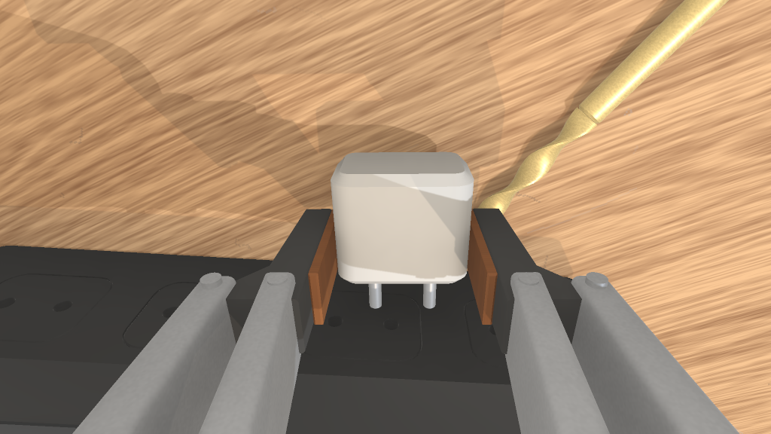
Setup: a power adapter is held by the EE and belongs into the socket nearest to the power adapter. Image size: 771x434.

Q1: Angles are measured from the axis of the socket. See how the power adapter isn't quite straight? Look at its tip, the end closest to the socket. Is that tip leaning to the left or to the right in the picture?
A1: Right
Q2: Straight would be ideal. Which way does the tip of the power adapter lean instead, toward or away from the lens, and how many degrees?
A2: Toward the lens, 4°
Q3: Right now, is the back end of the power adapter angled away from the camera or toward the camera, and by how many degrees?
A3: Away from the camera, 4 degrees
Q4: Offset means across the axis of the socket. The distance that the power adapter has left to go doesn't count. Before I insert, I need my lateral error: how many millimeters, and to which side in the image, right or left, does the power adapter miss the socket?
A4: 13.3 mm, right
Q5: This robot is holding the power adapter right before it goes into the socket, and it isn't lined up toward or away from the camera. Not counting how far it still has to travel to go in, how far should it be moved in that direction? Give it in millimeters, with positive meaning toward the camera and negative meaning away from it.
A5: +8.3 mm
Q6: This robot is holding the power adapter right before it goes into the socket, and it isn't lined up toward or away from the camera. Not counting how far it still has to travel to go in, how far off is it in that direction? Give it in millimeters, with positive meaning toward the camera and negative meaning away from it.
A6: -8.3 mm
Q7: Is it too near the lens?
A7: No
